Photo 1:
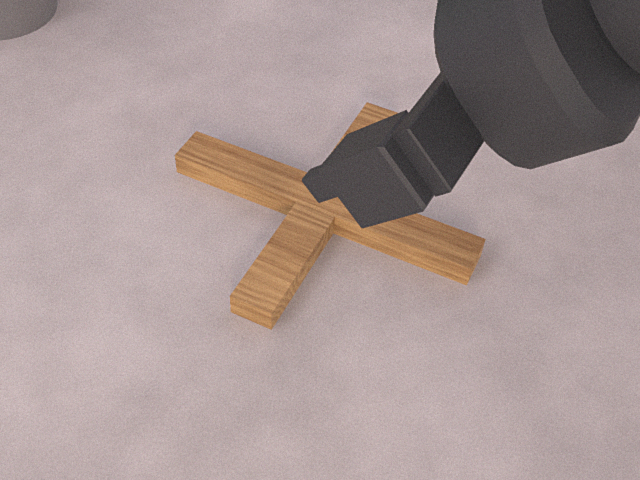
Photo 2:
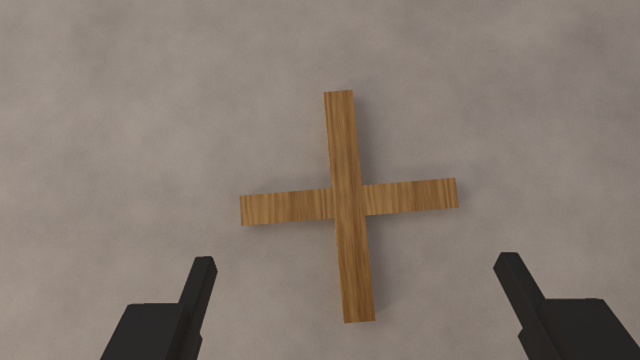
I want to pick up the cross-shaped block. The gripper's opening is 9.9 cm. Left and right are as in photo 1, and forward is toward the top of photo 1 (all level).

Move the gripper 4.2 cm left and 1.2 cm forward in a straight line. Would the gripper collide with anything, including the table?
No
